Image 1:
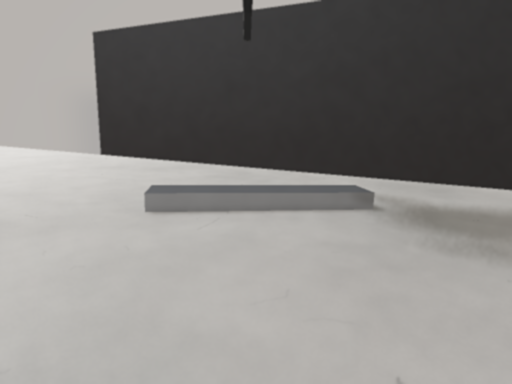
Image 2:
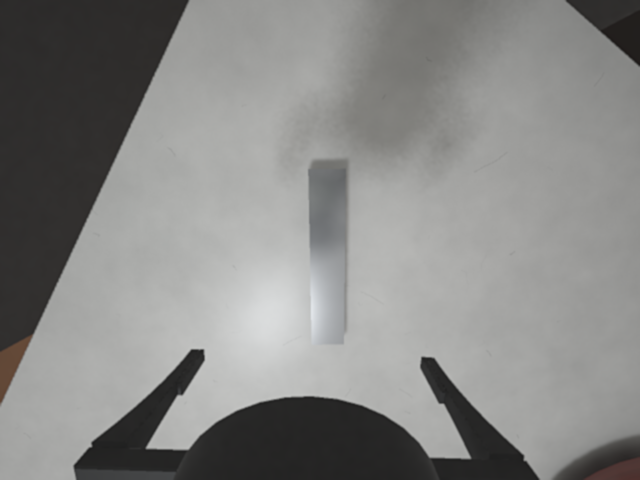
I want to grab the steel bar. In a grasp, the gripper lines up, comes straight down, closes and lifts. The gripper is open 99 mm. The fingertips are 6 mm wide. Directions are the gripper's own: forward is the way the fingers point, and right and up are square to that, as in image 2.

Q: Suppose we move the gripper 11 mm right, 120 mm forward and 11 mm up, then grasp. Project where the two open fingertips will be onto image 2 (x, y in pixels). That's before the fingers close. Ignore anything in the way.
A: (273, 257) and (384, 261)

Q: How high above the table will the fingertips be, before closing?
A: 7 mm

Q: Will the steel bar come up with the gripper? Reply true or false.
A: true

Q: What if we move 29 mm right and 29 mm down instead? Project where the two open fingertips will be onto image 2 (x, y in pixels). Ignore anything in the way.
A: (269, 408) and (472, 414)

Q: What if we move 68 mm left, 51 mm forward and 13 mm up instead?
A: (129, 281) and (286, 287)

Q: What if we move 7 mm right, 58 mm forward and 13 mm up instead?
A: (250, 281) and (400, 286)

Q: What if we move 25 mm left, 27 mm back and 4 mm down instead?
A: (104, 410) and (376, 419)
